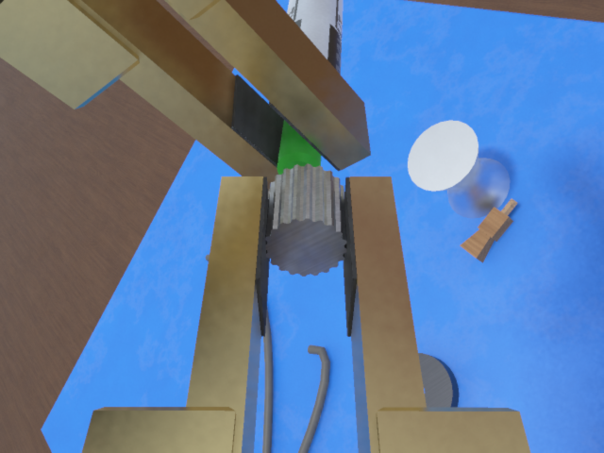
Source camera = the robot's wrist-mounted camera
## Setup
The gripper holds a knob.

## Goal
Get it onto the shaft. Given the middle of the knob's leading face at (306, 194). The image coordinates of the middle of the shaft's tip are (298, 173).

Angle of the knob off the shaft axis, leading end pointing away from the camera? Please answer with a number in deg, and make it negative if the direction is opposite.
2

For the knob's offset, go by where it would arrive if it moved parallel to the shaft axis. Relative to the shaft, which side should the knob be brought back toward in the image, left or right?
Left

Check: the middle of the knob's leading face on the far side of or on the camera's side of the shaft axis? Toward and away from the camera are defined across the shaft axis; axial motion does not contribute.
Camera's side

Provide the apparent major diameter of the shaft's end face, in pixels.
32 px

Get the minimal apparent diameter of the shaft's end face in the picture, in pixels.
24 px

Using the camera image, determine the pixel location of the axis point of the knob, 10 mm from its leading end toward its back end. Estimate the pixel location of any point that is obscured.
(305, 231)

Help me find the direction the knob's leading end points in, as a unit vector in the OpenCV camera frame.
[0.02, -0.70, 0.71]

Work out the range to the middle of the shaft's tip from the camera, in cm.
11.4 cm

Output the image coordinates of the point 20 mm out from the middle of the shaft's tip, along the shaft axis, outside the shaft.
(290, 248)

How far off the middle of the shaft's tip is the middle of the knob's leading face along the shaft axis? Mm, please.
7 mm

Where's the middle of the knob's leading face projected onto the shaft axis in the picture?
(295, 199)

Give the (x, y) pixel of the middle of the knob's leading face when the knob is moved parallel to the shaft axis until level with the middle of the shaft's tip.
(308, 168)

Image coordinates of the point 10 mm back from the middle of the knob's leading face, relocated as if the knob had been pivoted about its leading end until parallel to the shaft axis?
(303, 233)
